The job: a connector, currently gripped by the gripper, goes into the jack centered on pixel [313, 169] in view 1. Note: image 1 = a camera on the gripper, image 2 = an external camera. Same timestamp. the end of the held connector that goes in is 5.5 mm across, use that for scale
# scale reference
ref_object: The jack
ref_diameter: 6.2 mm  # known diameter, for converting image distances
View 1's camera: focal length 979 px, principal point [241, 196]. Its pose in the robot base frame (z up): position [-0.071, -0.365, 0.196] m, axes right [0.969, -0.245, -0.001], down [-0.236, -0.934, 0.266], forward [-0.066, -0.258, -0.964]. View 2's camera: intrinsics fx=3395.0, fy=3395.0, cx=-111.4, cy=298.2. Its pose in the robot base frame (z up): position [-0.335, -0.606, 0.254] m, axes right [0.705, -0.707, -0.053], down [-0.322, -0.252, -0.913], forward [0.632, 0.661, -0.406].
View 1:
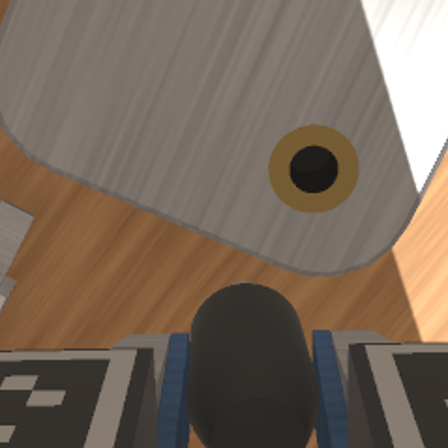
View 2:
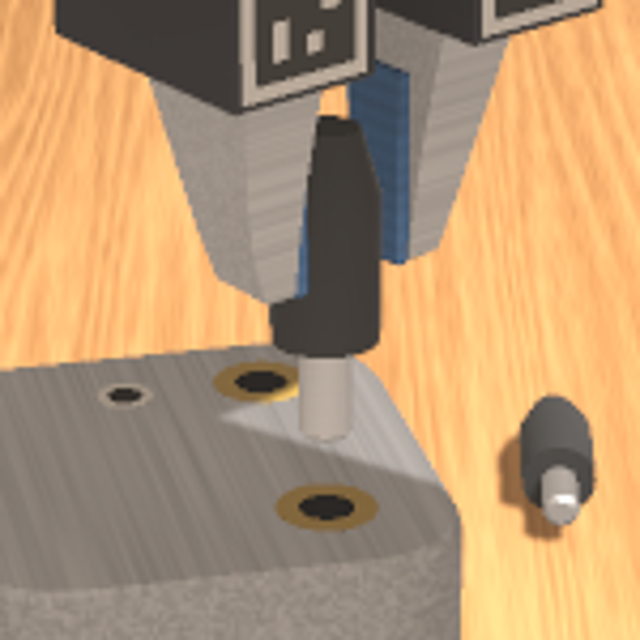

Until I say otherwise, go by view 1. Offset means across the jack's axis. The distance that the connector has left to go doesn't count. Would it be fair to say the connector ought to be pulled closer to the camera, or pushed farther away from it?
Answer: pulled
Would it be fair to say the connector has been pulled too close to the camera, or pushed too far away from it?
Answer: pushed
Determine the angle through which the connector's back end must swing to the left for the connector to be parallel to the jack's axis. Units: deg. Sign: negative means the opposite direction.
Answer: 2.6
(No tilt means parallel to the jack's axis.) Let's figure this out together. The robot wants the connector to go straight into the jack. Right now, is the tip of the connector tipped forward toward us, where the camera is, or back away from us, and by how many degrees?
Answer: Back away from us, 2.7 degrees.
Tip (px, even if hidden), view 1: [242, 302]
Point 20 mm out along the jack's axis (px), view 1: [327, 214]
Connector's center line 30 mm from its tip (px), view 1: [255, 417]
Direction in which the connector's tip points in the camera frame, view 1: [-0.04, -0.22, 0.98]
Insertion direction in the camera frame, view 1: [0.00, -0.27, 0.96]
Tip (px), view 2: [325, 435]
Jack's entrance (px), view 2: [326, 507]
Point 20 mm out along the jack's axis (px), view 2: [326, 344]
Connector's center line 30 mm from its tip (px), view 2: [324, 165]
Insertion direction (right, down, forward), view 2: [0.05, 0.91, 0.41]
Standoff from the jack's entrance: 16.2 mm
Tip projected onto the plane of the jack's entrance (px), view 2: [325, 570]
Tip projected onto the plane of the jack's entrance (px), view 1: [242, 256]
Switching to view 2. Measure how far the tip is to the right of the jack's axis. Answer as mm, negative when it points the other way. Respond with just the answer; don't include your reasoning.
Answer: -0.1
